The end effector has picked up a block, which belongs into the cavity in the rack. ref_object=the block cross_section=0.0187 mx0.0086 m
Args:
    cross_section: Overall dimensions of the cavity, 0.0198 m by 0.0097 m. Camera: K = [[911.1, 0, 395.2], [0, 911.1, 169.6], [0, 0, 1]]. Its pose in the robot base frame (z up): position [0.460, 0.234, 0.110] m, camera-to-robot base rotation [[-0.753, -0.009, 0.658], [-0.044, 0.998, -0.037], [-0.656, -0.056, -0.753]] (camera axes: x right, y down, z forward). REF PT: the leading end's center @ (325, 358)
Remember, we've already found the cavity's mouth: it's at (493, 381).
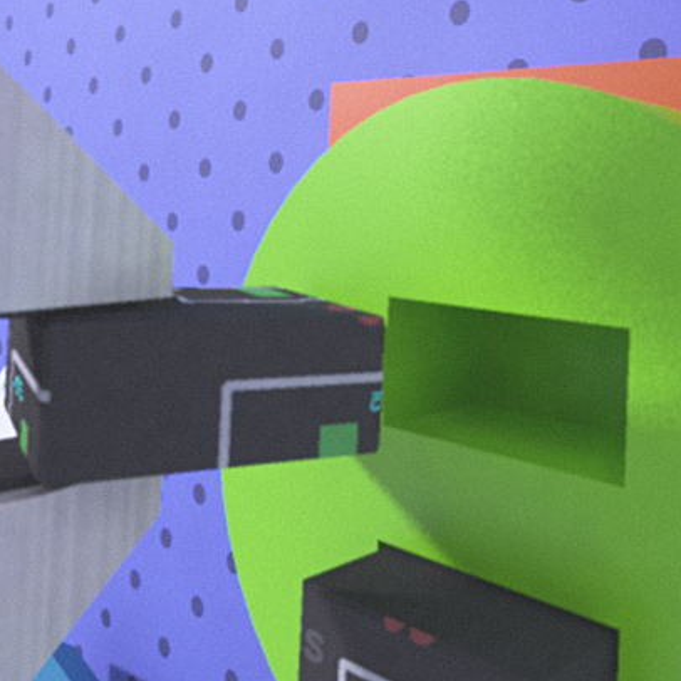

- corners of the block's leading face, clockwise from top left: (280, 286), (388, 315), (382, 452), (275, 392)
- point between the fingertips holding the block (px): (139, 366)
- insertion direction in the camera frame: [0.66, 0.06, 0.75]
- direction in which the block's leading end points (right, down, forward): [0.88, 0.05, 0.47]
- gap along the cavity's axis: 0.0048 m
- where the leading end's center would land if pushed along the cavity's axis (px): (369, 352)
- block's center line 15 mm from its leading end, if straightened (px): (147, 383)
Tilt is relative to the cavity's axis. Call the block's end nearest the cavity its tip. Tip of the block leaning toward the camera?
Yes
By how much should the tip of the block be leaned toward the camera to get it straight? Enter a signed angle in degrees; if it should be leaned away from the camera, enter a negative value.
-19.9°
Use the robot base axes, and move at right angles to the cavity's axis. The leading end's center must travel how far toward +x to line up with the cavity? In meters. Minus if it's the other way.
-0.0115
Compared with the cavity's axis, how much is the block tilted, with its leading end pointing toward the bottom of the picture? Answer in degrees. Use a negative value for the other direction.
5.3
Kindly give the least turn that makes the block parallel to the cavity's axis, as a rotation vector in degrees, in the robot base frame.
[0, -21, 0]
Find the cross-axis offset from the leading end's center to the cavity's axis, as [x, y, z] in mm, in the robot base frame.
[-11.5, 0.4, 0.0]
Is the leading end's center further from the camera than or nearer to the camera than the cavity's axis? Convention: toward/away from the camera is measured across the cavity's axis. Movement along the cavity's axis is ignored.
further
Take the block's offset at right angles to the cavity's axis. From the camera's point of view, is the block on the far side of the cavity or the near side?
The far side
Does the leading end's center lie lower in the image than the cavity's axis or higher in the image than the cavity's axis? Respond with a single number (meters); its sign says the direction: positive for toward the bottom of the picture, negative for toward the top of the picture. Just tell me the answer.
-0.0035
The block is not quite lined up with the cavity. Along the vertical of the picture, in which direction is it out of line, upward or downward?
Upward
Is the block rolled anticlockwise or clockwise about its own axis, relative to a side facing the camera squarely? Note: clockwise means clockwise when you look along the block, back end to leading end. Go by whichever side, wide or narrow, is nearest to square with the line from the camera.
clockwise
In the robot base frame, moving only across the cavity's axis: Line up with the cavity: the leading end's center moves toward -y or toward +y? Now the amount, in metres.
0.0004 m +y
